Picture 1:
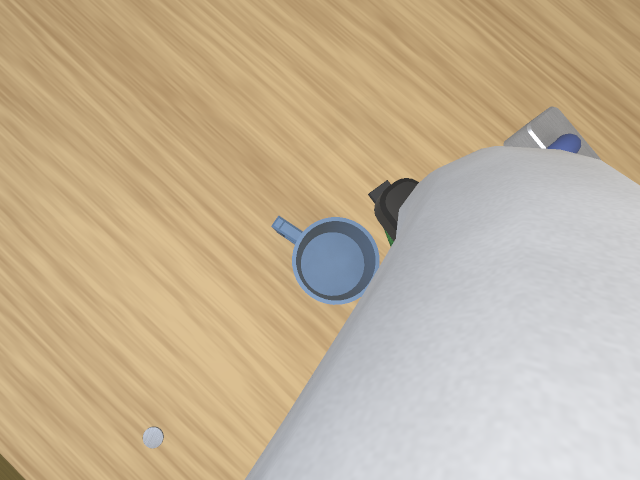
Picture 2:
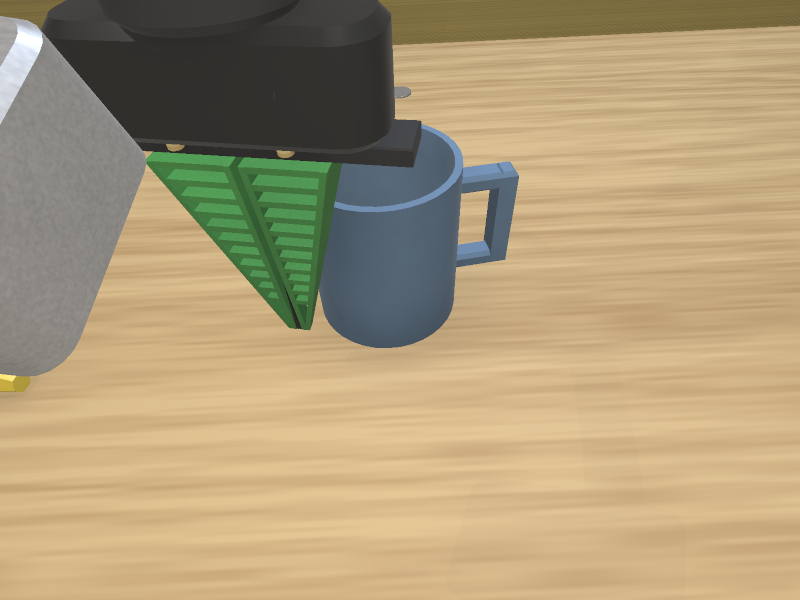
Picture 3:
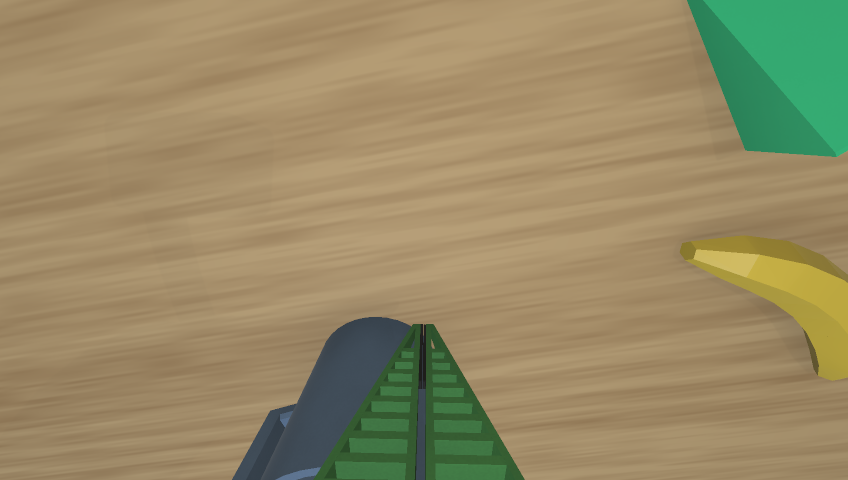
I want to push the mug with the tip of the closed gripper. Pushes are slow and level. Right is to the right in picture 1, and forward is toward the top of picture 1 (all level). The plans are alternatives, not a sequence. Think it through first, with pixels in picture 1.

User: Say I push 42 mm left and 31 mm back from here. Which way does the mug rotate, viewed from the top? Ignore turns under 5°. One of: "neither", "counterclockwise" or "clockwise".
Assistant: Center of mass: (328, 259)
Path: (396, 252) to (353, 283)
Looking along the push, its line passes 34 mm left of the center of mass.
Pushing on the left turns it clockwise.
Answer: clockwise

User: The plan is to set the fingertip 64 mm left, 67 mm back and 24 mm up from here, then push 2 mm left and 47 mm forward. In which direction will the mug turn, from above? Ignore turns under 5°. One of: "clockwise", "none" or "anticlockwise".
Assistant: Center of mass: (328, 259)
Path: (332, 324) to (330, 272)
The line of the push goes through the center of mass.
That leaves almost no lever to turn it.
Answer: none

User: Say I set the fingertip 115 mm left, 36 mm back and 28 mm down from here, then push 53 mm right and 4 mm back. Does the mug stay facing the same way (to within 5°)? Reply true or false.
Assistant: Center of mass: (328, 259)
Path: (282, 288) to (332, 291)
Looking along the push, its line passes 32 mm right of the center of mass.
Pushing on the right turns it counterclockwise.
Answer: false

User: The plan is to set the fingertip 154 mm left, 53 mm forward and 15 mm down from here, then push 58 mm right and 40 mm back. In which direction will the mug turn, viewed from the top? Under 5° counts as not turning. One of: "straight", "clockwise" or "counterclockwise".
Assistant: Center of mass: (328, 259)
Path: (243, 201) to (299, 240)
Looking along the push, its line passes 1 mm right of the center of mass.
That leaves almost no lever to turn it.
Answer: straight
